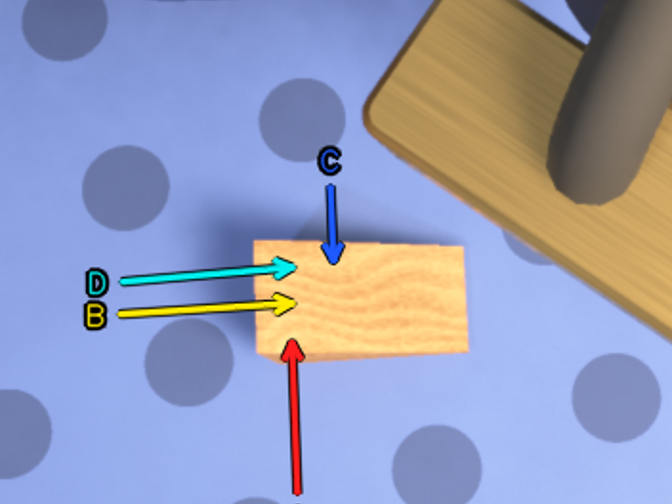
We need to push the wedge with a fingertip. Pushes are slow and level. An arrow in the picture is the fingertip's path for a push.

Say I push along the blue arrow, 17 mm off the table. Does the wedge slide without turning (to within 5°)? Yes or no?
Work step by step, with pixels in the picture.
The push goes from (330, 187) to (333, 260).
In the picture, it goes mostly down.
The center of mass is at (340, 302). Projected to the push's height, it's at (337, 299).
The push's line passes through the center of mass.
Pushing down, through the center of mass, slides it with almost no turn.
Answer: Yes
